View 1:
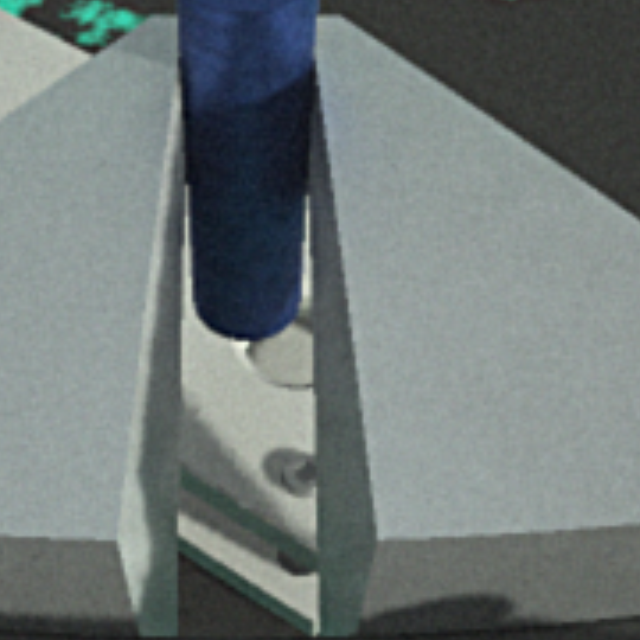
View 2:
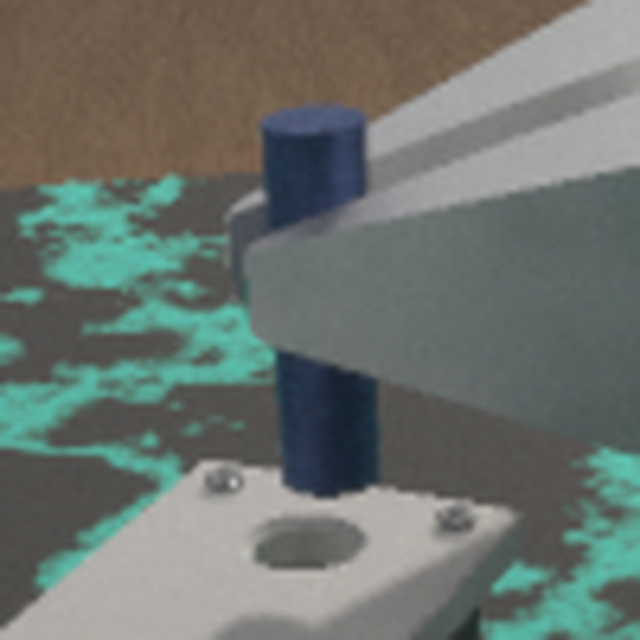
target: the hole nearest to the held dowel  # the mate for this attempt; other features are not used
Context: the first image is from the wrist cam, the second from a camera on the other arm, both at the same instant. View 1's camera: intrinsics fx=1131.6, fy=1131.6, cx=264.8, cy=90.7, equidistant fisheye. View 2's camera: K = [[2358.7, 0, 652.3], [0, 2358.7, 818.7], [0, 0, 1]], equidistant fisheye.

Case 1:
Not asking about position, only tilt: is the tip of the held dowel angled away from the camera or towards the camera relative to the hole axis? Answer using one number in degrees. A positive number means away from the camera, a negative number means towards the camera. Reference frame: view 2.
-1
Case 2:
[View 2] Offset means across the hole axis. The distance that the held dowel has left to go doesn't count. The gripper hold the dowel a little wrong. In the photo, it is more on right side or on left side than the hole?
Right side
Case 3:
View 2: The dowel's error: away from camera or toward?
Toward the camera.
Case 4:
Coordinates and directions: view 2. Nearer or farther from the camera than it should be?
nearer
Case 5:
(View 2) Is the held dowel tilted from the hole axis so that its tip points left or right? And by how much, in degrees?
Right, 1°
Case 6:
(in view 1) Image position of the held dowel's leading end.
(247, 297)
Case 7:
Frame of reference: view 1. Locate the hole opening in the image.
(298, 332)
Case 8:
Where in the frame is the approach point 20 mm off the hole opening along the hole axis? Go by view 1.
(301, 200)
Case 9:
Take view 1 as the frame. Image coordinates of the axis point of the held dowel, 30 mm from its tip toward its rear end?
(246, 45)
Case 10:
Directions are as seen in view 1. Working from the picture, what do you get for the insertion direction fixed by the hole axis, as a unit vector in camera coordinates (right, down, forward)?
[0.01, 0.73, 0.68]
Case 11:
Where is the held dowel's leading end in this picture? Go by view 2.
(331, 477)
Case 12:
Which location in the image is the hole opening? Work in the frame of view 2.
(303, 541)
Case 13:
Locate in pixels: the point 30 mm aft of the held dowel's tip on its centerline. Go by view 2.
(316, 190)
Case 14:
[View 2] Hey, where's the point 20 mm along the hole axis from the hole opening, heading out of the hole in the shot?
(297, 362)
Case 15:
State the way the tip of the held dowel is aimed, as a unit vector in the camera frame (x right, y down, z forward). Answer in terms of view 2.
[-0.01, 0.85, 0.53]
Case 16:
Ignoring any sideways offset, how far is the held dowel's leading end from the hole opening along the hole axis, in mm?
9.2 mm
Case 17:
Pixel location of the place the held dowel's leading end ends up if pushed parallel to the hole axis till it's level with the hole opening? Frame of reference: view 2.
(334, 559)
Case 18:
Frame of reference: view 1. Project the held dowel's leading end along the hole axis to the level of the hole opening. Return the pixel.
(248, 352)
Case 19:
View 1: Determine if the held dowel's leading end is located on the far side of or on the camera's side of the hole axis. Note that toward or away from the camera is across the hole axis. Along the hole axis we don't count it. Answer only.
Camera's side
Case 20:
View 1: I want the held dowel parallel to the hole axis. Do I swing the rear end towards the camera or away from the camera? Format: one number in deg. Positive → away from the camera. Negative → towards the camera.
-1
